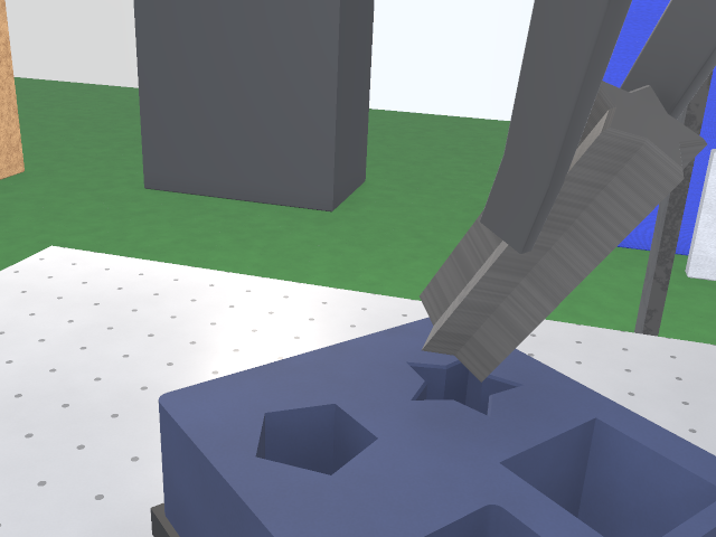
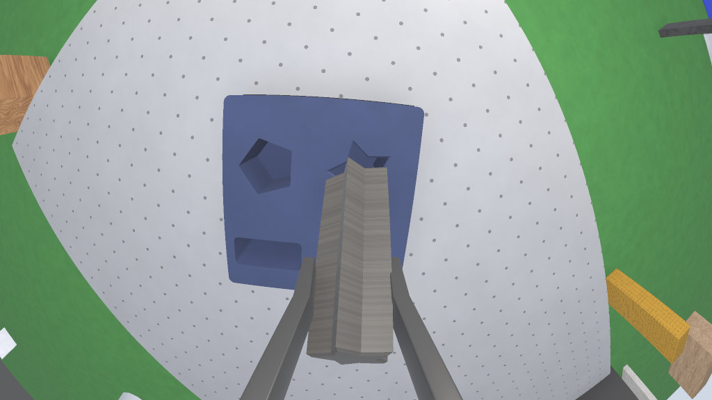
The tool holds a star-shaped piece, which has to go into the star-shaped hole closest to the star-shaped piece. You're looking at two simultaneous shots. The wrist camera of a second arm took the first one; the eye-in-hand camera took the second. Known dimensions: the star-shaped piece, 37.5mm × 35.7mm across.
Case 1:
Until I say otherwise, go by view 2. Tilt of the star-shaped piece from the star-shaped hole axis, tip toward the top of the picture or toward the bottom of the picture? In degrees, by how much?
34 degrees up

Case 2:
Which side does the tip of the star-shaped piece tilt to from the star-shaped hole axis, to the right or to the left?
Right

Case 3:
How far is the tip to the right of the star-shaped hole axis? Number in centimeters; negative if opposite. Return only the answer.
-0.20

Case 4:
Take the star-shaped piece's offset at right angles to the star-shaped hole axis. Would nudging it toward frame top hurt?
Yes

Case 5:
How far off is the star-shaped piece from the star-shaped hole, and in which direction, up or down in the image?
0.8 mm up

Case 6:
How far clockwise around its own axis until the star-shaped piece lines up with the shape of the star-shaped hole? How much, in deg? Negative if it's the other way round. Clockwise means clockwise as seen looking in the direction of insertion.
5

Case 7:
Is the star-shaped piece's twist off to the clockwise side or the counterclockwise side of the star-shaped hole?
counterclockwise
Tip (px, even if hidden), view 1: [459, 334]
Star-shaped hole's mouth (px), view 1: [460, 382]
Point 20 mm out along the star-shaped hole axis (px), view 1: [465, 332]
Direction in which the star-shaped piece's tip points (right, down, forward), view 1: [-0.36, 0.60, 0.71]
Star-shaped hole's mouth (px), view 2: [360, 174]
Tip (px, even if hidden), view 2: [358, 179]
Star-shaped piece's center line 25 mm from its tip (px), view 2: [357, 211]
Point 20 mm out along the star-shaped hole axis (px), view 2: [362, 180]
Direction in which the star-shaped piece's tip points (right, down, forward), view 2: [0.04, -0.77, 0.63]
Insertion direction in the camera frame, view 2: [-0.01, -0.29, 0.96]
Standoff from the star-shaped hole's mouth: 1.94 cm
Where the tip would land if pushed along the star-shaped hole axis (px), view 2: [357, 172]
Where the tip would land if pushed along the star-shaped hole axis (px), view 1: [454, 383]
